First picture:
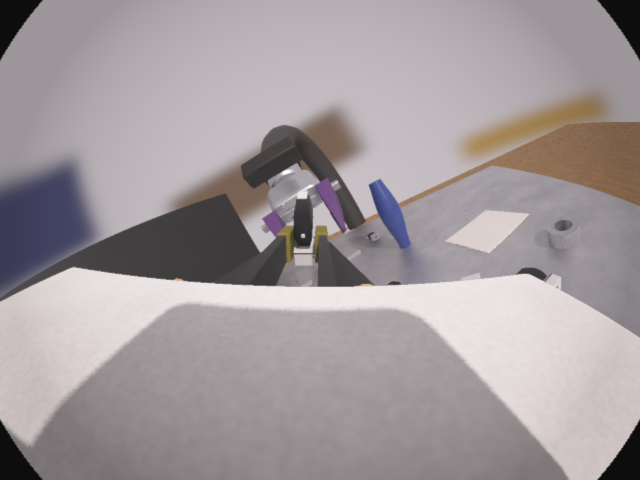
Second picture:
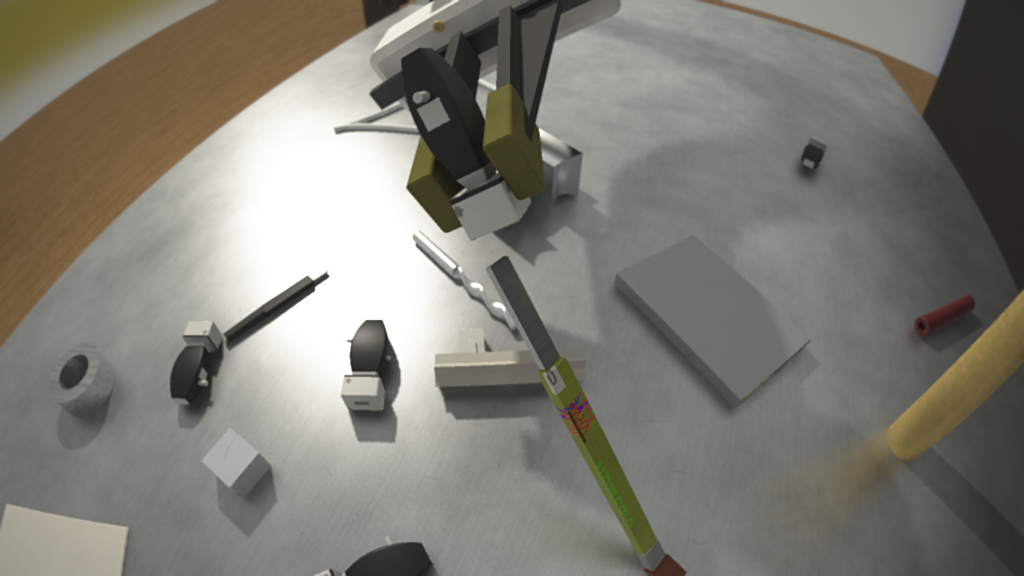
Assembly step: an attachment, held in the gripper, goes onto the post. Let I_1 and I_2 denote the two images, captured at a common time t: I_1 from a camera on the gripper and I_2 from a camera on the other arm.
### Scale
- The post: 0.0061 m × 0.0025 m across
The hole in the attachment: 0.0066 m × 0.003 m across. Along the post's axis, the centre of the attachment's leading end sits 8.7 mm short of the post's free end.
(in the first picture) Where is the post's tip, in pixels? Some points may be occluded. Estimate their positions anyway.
(315, 266)

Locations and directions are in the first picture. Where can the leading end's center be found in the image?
(305, 257)

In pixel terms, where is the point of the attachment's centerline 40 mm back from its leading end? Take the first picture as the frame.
(302, 203)

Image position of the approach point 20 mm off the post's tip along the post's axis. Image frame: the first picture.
(315, 243)

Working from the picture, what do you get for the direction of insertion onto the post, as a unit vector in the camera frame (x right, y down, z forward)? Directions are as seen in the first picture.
[0.00, 0.81, 0.59]

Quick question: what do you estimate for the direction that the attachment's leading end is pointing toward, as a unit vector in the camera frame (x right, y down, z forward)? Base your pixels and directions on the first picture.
[0.01, 0.80, 0.60]

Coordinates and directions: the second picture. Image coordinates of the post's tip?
(495, 260)

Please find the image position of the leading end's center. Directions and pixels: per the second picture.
(502, 220)

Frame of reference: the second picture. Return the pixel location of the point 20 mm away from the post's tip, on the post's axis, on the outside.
(458, 190)

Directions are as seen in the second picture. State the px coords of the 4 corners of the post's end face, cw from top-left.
(487, 266), (501, 256), (503, 255), (490, 265)

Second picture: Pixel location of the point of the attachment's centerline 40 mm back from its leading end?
(426, 72)

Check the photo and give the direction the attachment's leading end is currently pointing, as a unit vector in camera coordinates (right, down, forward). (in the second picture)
[0.44, 0.85, 0.30]

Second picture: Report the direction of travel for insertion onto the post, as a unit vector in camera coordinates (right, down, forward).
[0.45, 0.84, 0.31]

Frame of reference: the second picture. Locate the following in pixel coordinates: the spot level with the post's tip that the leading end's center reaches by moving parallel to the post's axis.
(518, 251)

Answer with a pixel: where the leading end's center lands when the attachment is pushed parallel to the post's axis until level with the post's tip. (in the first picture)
(306, 266)

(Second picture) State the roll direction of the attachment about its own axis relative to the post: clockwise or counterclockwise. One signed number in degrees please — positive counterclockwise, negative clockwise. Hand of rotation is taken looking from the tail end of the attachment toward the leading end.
+36

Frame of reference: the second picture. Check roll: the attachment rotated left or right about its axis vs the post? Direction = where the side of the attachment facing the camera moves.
Right

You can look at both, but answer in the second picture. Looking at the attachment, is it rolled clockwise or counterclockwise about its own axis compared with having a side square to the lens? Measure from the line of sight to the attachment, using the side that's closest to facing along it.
Clockwise

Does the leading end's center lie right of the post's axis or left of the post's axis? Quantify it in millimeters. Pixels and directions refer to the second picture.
Right, 6.0 mm
